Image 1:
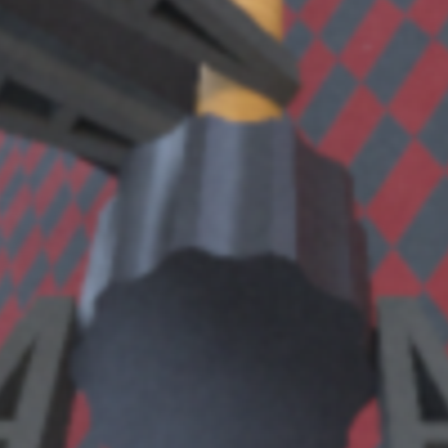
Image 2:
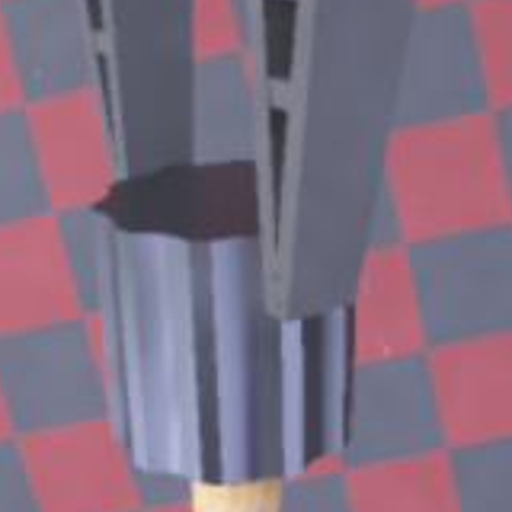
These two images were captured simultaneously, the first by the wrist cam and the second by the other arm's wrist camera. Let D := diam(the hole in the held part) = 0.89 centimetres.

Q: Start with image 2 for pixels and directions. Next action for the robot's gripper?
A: It's lined up and straight, so guide it straight on.
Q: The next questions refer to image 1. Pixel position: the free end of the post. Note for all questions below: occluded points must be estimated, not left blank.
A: [234, 200]
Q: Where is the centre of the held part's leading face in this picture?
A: [232, 230]
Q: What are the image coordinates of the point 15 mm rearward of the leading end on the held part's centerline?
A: [226, 325]
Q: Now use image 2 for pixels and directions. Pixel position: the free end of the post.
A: [235, 468]
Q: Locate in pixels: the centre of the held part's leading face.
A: [233, 420]
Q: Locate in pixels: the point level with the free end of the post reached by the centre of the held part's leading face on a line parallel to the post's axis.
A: [235, 468]
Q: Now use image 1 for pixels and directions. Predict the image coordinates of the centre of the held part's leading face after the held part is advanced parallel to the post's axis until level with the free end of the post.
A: [234, 200]
